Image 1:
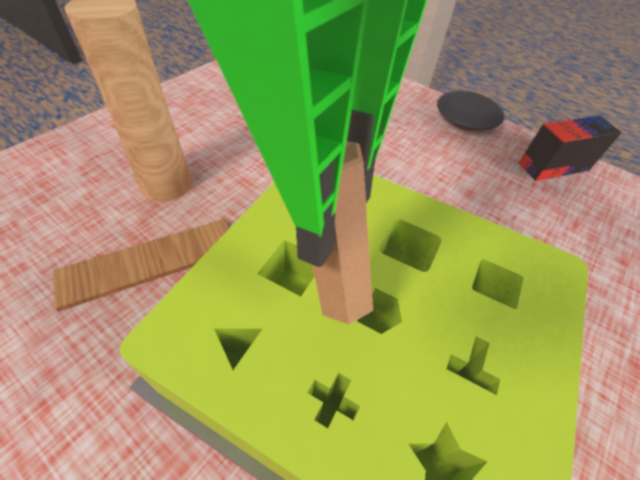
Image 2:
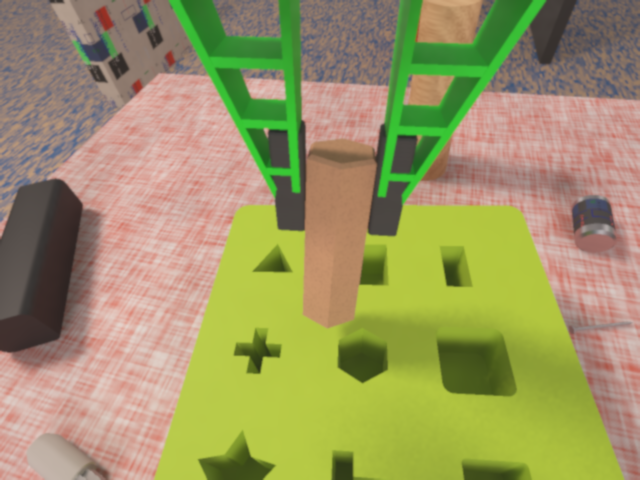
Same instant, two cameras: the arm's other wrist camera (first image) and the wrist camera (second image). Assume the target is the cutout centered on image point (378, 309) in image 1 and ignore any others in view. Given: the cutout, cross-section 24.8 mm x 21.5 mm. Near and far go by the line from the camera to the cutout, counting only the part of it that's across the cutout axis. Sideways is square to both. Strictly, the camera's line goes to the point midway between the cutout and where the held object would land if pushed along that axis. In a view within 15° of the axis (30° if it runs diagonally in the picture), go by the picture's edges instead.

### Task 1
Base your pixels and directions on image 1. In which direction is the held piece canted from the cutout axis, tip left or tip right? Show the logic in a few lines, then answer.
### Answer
Tip at [346, 303]
30 mm back along its center line: [339, 251]
If it were straight, that would be at [356, 263]
The difference has a component of 21.1 px left
At about 2.71 px/mm, that's 21.1 / 2.71 = 7.8 mm
Its top leans asin(7.8 / 30) = 15° that way, so its tip points right
Answer: right
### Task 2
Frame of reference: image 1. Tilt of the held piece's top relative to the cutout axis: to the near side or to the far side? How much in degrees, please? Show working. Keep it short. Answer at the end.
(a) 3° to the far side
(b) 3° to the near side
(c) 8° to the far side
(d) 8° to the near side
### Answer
Tip at [346, 303]
30 mm back along its center line: [339, 251]
If it were straight, that would be at [356, 263]
The difference has a component of 8.9 px to the far side
At about 2.19 px/mm, that's 8.9 / 2.19 = 4.1 mm
Its top leans asin(4.1 / 30) = 8° that way, so its tip points to the near side
Answer: c
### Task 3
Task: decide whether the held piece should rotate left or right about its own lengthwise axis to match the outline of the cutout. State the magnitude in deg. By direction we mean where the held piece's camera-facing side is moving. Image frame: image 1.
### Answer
0°
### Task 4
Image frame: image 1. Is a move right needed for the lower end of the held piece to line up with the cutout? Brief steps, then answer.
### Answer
Tip at [346, 303], cutout at [378, 309]
Gap along the axis ≈ 17.9 mm
Pushed straight in, it lands at [342, 321]
Its miss has a component of 30.3 px left
Scale that way ≈ 2.14 px/mm
Offset = 30.3 / 2.14 = 14.2 mm
Answer: yes
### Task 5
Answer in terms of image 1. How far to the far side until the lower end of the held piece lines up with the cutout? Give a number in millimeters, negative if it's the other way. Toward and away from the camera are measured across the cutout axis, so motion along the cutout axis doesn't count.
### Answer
12.5
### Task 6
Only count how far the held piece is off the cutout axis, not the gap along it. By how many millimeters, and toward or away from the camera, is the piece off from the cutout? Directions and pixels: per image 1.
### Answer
12.5 mm toward the camera.
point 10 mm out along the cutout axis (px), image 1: [382, 299]
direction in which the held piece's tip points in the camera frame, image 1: [0.13, 0.77, 0.62]
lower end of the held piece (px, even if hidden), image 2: [328, 308]
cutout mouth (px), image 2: [362, 354]
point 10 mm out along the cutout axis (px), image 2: [362, 345]
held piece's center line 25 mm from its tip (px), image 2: [332, 262]
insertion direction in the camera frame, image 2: [0.07, 0.63, 0.77]
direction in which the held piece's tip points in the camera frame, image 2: [-0.05, 0.82, 0.58]
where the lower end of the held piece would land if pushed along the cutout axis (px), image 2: [331, 327]
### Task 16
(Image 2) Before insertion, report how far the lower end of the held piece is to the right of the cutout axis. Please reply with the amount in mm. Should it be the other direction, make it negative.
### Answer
-13.6
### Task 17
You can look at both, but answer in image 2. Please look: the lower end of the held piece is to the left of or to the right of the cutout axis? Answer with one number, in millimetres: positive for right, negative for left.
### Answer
-13.6
